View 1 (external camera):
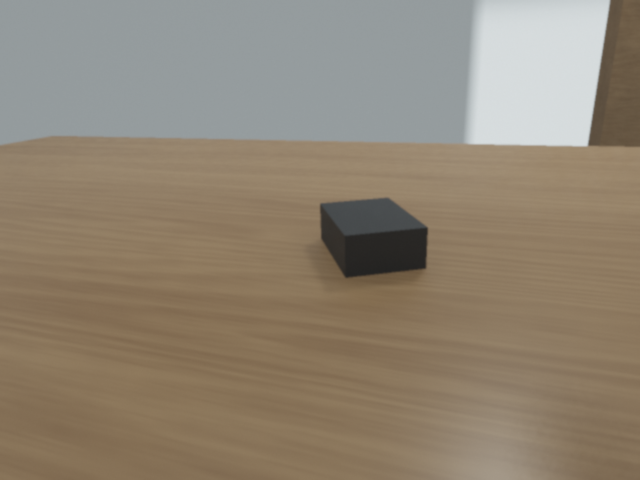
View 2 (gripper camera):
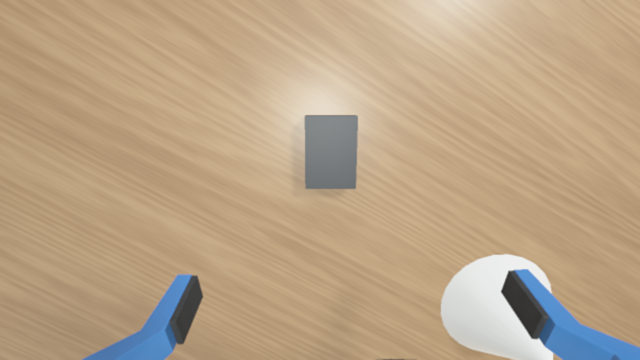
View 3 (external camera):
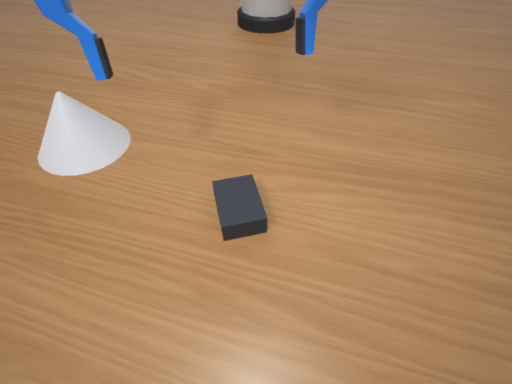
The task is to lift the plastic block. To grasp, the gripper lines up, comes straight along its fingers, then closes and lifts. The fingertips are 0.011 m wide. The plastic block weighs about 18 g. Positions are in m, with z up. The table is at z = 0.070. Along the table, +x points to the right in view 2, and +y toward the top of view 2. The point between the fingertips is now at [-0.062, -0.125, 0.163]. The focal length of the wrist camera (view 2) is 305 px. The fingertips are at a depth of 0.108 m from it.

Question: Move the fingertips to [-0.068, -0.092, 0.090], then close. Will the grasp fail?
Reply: Yes
